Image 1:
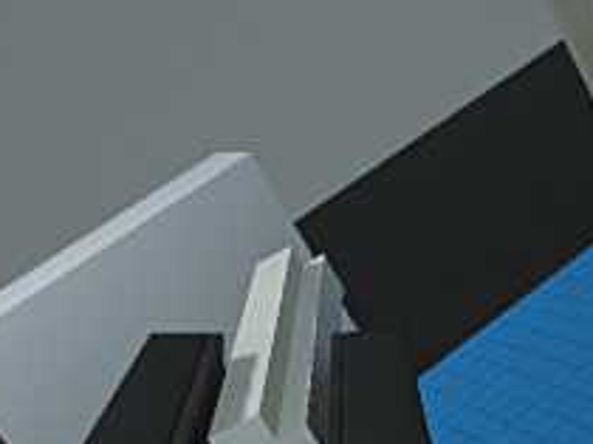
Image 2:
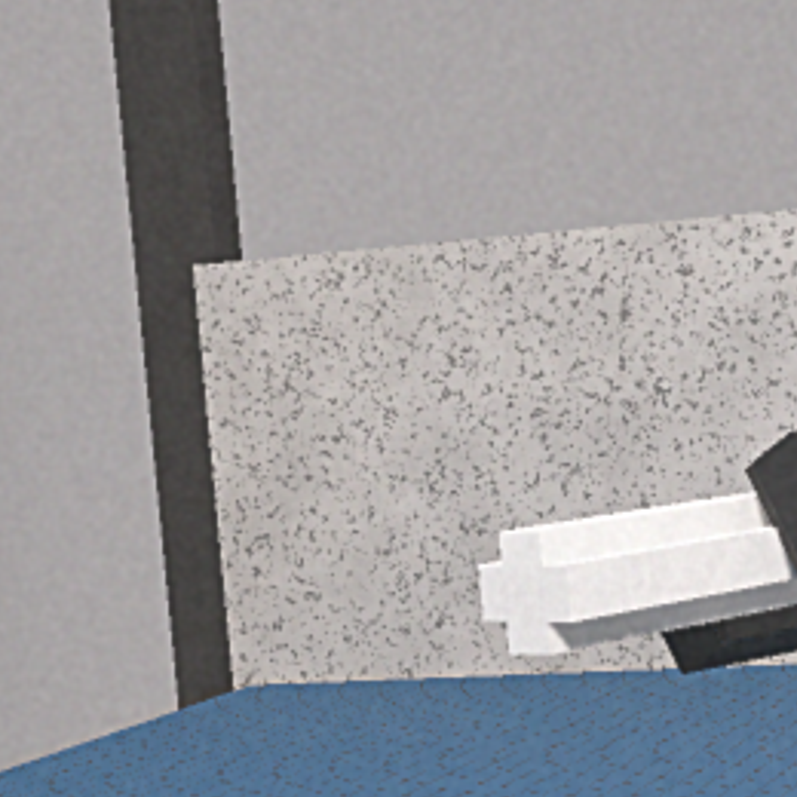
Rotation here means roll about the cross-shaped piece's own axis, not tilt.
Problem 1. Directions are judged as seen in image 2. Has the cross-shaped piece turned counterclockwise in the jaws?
no

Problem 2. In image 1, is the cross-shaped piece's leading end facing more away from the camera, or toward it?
away
